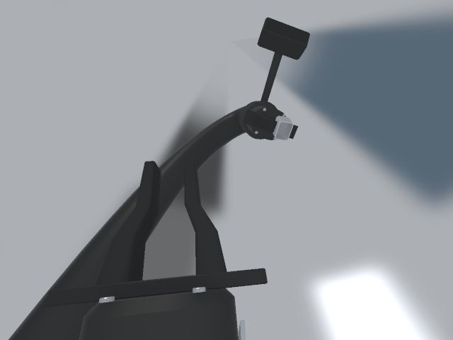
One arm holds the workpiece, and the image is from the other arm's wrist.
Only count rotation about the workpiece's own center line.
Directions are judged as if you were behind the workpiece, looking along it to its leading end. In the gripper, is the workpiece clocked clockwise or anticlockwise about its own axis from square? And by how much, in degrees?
Clockwise, 8°
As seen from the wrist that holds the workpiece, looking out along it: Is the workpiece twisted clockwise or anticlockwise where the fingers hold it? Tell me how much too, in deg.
Clockwise, 8°
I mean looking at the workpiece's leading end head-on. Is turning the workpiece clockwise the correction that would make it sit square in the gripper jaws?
Yes
